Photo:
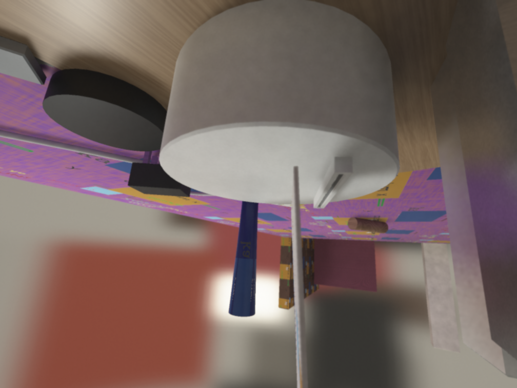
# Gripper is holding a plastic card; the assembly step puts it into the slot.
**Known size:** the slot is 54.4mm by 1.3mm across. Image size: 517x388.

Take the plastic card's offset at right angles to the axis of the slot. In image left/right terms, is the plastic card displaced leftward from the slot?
Yes

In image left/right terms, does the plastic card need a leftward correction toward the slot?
No

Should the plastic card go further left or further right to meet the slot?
right

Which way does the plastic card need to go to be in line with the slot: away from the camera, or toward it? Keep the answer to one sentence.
It needs to go away from the camera.

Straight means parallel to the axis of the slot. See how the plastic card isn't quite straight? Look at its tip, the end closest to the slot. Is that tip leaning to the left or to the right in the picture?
Left

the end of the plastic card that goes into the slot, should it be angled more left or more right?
right
